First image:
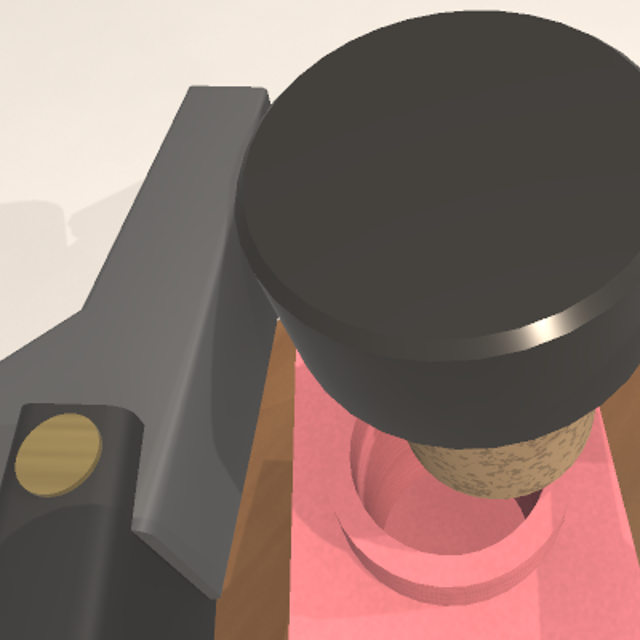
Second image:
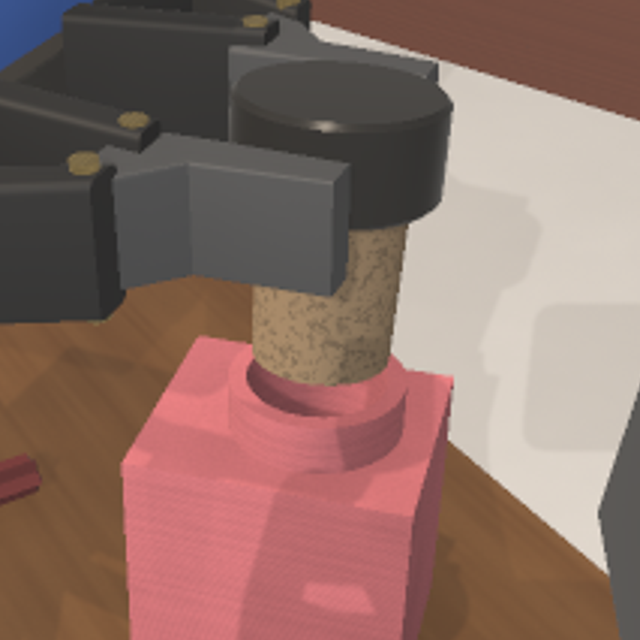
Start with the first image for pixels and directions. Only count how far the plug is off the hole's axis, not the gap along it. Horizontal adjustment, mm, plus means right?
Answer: -5.9 mm
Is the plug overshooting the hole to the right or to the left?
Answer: right
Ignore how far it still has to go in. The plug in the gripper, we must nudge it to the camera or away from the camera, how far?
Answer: To the camera, 2.5 mm.
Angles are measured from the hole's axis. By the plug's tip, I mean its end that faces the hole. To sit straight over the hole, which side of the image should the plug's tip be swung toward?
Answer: Left
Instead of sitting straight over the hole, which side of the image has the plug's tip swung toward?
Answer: Right
